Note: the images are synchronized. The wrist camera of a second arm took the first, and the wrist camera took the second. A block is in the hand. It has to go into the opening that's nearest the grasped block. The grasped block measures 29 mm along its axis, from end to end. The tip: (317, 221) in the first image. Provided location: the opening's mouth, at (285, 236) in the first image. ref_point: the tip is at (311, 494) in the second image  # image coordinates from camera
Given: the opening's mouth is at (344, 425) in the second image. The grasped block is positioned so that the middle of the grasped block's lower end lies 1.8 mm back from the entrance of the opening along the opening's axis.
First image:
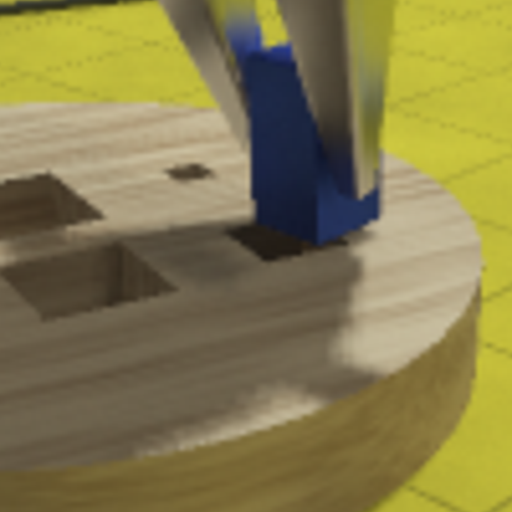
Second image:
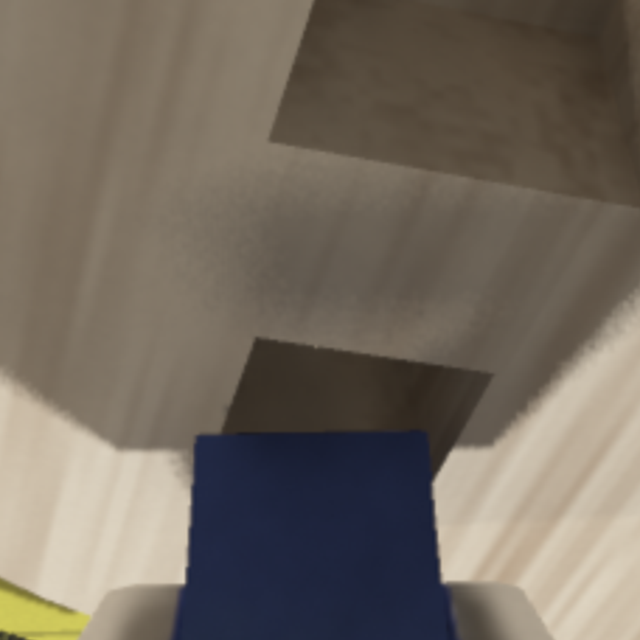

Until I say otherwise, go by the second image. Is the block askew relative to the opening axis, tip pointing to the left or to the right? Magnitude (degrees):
Left, 1°
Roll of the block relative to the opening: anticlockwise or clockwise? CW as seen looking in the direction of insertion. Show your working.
Across its tip, its midline runs from (208, 496) to (415, 492)
Matched to the opening, that would run from (210, 481) to (410, 507)
So it's rolled about 15° anticlockwise
Final answer: Anticlockwise
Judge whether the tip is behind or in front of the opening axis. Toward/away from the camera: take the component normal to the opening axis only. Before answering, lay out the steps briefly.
The second image: tip at (311, 494), opening at (344, 425)
The first image: tip at (317, 221), opening at (285, 236)
Let g be the gap along the axis, d the offset away from the second image's camera, and s the offset to the right in the second image
s ≈ -2.3 mm
In the second image it looks 4.4 mm out along the axis: 0.83 g + 0.55 d + 0.01 s = 4.4
In the first image it looks 5.3 mm across the axis (right is positive): 0.71 d - 0.7 s = 5.3
Solving: g = 1.9 mm, d = 5.2 mm
Final answer: Behind
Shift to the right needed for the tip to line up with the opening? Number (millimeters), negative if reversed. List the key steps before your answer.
Tip at (311, 494), opening at (344, 425)
Gap along the axis ≈ 1.8 mm
Pushed straight in, it lands at (311, 470)
Its miss has a component of 33.2 px to the left
Scale that way ≈ 14.64 px/mm
Offset = 33.2 / 14.64 = 2.3 mm
Final answer: 2.3
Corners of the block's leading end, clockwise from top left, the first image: (257, 223), (317, 199), (377, 220), (317, 246)
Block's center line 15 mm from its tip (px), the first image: (314, 136)
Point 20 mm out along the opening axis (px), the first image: (284, 121)
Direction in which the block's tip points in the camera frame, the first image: [0.07, 0.91, 0.40]
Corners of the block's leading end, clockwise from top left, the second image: (202, 433), (419, 430), (411, 550), (213, 553)
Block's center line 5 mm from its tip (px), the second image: (312, 563)
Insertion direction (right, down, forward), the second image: [-0.01, -0.62, 0.78]
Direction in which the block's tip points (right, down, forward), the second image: [-0.02, -0.59, 0.80]
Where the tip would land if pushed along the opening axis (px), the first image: (317, 232)
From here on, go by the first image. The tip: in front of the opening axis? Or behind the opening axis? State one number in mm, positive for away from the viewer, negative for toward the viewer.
2.2
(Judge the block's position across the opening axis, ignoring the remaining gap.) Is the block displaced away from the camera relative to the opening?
Yes
